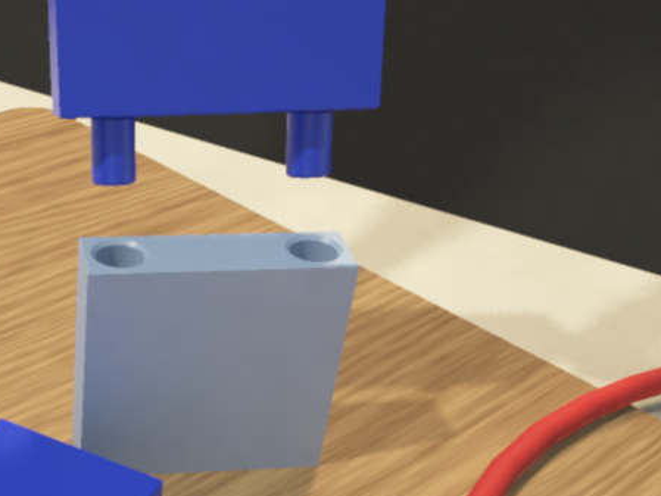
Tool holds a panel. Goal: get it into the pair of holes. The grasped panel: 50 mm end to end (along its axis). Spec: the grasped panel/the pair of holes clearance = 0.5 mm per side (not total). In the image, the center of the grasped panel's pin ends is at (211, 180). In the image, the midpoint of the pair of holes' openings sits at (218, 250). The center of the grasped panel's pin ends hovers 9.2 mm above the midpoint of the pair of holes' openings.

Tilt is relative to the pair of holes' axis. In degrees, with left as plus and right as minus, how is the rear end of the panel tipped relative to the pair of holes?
+6°
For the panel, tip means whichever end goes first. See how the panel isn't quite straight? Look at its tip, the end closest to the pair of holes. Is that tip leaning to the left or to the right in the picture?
Right
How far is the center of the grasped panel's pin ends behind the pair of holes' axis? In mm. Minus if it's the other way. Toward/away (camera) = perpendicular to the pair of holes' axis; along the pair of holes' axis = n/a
10.9
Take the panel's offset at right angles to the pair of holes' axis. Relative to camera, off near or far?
Far
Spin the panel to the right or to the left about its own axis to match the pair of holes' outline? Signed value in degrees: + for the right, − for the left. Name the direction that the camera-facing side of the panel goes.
1
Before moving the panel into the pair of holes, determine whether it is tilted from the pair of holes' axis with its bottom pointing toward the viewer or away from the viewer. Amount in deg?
toward, 19°
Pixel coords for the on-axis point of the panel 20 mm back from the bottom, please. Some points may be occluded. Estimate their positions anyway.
(212, 70)
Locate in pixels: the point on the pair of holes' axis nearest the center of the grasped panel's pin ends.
(223, 206)
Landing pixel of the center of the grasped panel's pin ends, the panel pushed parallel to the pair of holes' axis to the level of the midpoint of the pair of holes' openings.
(206, 223)
